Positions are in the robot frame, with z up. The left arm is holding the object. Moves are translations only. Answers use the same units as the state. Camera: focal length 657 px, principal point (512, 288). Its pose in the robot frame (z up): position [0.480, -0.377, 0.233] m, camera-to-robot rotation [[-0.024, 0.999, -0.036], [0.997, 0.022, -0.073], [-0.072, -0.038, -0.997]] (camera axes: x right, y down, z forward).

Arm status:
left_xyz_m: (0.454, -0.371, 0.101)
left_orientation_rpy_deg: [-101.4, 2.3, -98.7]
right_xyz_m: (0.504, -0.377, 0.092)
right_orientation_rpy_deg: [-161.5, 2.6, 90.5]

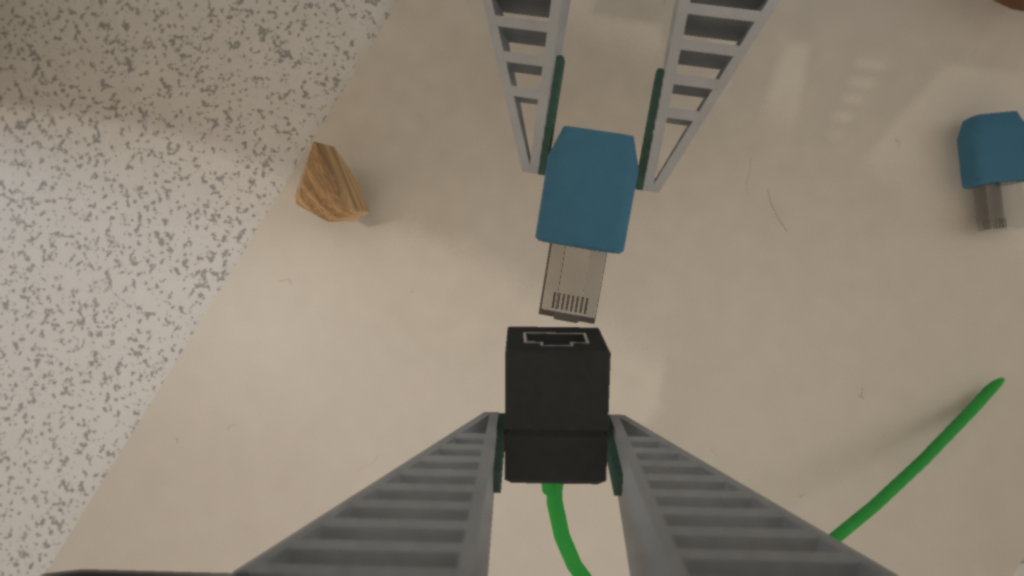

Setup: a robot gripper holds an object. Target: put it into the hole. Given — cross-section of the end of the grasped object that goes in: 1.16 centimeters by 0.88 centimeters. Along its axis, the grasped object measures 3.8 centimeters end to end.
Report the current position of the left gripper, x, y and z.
(0.454, -0.371, 0.101)

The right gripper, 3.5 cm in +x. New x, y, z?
(0.539, -0.377, 0.092)
